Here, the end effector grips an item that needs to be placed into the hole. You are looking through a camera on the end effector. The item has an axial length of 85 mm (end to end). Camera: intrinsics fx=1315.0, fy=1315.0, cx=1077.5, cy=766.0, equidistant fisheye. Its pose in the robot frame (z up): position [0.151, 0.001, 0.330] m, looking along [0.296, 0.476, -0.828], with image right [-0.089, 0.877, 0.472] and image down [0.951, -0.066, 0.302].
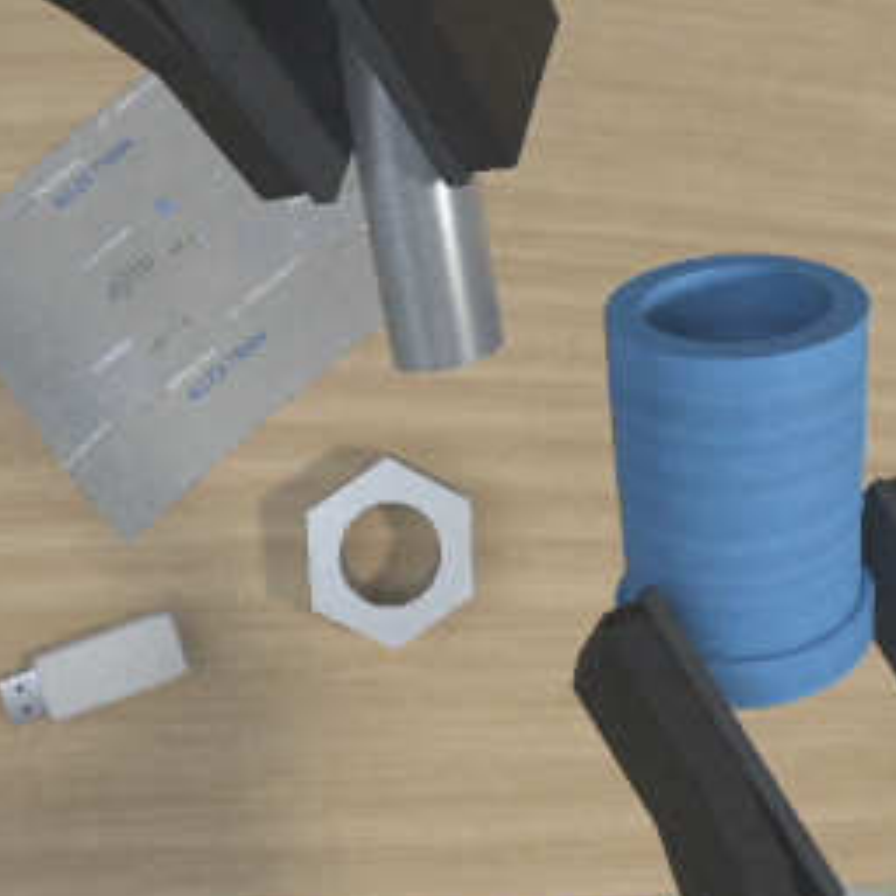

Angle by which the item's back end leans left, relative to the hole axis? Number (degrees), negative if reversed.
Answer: +3.5
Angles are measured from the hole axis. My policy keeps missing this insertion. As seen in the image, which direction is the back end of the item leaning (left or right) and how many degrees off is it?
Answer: Left, 3.5 degrees
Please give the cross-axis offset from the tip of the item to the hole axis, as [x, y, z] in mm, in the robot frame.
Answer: [-5.3, 25.1, -1.3]
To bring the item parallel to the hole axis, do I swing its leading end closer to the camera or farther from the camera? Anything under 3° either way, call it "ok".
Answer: Farther
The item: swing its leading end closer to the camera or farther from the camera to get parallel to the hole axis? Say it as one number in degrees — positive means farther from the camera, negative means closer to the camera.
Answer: +5.4
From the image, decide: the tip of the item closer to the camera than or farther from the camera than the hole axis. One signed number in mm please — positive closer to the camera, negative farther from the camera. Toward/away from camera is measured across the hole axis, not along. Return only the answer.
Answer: +5.0
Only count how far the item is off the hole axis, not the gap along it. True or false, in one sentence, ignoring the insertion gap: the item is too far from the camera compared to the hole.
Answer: False, it is not too far from the camera.
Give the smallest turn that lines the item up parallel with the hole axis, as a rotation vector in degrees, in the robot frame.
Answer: [-2, 6, -2]
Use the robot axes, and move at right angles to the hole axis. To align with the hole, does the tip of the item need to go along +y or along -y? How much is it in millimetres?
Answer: 25.1 mm +y
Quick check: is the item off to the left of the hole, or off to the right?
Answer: It's off to the left.
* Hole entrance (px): [736, 301]
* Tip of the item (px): [448, 350]
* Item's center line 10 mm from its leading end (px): [428, 237]
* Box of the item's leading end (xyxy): [393, 329, 504, 373]
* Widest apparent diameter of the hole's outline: 193 px
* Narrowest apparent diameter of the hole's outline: 76 px
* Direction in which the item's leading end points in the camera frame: [-0.03, 0.77, 0.63]
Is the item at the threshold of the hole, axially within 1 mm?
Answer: Yes
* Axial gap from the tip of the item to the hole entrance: 0.7 mm
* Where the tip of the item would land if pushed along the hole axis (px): [449, 357]
